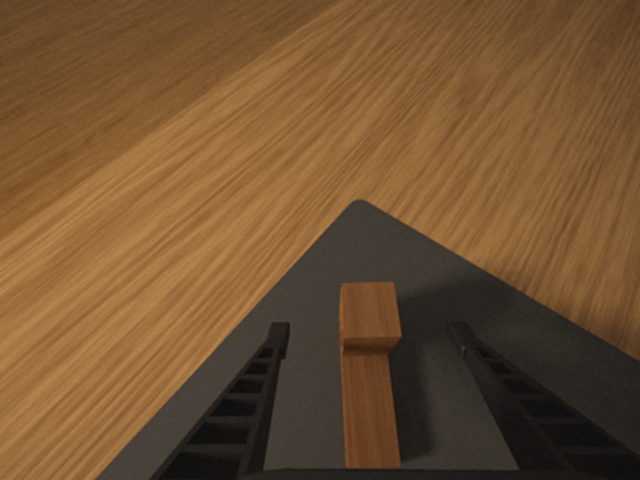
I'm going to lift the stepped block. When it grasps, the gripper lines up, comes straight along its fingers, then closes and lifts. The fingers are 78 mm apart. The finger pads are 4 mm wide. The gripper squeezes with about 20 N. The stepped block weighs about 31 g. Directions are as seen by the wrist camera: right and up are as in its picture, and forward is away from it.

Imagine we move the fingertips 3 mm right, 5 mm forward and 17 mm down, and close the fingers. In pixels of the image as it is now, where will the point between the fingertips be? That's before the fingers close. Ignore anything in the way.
(371, 358)

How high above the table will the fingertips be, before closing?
24 mm

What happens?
The fingers miss it, and close on air.
